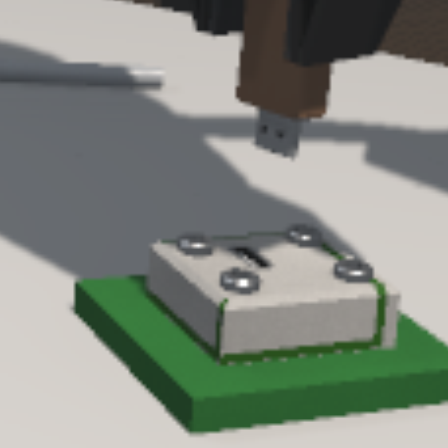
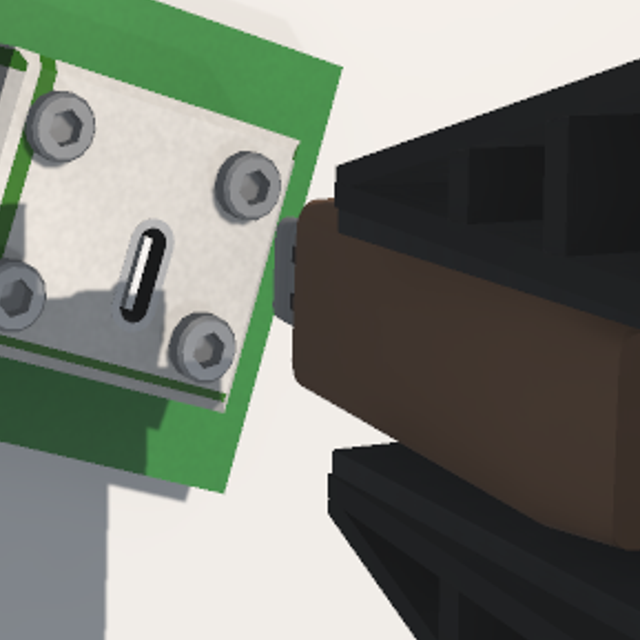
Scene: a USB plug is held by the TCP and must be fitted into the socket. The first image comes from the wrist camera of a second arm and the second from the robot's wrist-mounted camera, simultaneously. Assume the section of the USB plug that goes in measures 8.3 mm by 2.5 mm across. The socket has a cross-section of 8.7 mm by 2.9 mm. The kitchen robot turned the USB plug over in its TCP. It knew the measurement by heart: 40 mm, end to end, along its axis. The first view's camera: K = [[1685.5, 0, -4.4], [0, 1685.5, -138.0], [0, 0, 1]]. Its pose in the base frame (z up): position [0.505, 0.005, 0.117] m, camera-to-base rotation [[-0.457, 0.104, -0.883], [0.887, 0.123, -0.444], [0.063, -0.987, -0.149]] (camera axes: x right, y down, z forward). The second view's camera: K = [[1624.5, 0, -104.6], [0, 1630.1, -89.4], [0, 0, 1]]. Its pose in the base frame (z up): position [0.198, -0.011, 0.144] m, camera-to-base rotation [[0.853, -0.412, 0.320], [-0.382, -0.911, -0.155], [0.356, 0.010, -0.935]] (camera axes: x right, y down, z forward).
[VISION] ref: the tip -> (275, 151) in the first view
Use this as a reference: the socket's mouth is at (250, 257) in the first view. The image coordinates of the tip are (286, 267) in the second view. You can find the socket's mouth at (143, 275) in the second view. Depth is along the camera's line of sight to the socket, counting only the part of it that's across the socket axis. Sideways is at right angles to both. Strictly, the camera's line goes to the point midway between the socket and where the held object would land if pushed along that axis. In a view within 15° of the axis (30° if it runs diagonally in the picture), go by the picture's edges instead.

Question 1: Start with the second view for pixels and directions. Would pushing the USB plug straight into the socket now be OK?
No. Tilt the USB plug's tail end 2 degrees toward the top of the picture and 2 degrees away from the viewer, pivoting on its tip. Roll it 17 degrees clockwise, as seen from its tail end. Shift the USB plug 5 mm toward the bottom of the picture. Then guide it straight in.
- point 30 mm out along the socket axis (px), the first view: (266, 78)
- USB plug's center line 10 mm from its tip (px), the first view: (282, 89)
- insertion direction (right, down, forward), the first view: [-0.06, 0.99, 0.15]
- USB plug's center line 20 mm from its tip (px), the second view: (443, 339)
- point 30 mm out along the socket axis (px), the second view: (347, 365)
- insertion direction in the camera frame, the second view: [-0.36, -0.01, 0.93]
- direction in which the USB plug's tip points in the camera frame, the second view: [-0.30, -0.03, 0.95]
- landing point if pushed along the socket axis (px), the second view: (160, 221)
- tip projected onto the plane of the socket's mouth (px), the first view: (264, 269)
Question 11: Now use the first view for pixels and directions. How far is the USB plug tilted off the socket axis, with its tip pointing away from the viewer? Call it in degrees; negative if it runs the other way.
-3
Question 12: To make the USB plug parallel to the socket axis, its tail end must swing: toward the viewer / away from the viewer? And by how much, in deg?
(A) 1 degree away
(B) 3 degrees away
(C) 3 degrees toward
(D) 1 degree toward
C
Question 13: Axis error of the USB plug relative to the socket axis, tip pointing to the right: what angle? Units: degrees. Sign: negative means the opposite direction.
-1
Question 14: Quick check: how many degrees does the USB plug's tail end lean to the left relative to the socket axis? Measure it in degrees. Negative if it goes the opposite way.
-1
